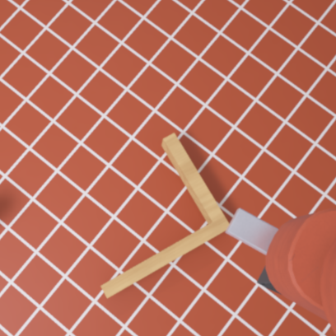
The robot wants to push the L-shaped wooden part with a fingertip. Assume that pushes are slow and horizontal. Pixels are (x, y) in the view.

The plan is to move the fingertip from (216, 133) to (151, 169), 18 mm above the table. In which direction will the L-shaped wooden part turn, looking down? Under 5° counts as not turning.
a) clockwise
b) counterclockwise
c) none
b
